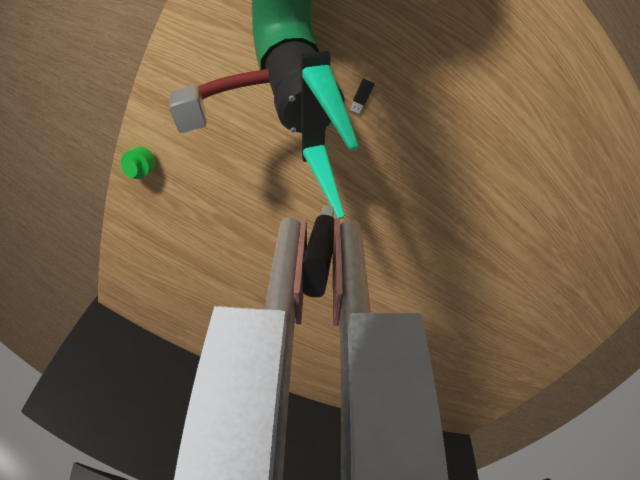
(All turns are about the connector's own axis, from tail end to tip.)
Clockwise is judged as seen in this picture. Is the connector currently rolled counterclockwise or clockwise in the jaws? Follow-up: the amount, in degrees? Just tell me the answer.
0°
